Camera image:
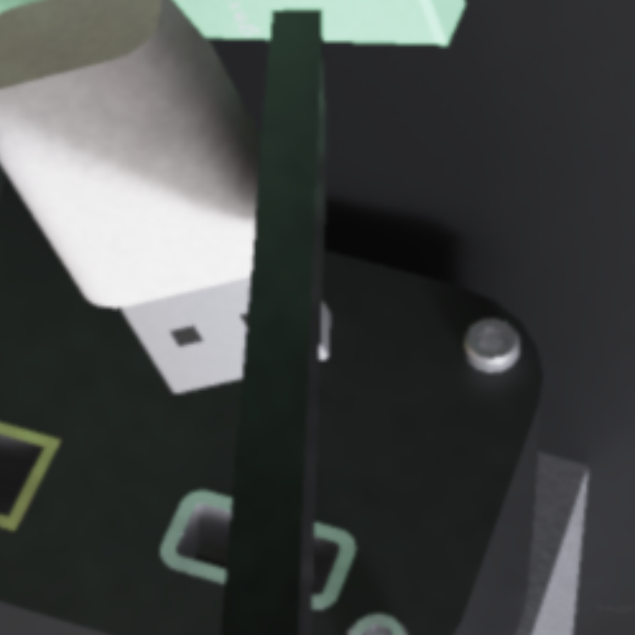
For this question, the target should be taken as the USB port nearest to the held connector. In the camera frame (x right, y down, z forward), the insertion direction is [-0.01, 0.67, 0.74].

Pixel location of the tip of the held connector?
(252, 354)

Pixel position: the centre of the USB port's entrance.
(258, 549)

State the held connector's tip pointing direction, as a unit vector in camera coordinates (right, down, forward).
[0.32, 0.70, 0.64]

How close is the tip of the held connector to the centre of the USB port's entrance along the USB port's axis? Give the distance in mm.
27 mm

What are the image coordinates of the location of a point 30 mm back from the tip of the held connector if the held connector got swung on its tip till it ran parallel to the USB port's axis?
(229, 79)

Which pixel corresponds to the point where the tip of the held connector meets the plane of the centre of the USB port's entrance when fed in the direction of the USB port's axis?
(269, 547)

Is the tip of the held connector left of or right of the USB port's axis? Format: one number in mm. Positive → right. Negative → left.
+1

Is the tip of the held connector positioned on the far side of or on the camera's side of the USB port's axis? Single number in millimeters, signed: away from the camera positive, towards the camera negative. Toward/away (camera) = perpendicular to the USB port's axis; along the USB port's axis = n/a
0

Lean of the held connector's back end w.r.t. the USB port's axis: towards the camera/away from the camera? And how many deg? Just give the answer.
Away, 8°

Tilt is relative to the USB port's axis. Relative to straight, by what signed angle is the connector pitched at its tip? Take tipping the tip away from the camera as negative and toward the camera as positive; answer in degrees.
+8°

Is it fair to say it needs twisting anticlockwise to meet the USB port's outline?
No

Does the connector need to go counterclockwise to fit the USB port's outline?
No

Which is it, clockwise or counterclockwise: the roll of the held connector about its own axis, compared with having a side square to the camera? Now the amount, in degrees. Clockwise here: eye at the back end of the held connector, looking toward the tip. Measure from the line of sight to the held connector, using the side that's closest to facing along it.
Clockwise, 25°

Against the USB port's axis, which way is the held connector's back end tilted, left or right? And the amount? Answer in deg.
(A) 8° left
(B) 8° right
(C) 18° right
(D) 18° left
D

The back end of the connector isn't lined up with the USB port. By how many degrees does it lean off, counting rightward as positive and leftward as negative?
-18°
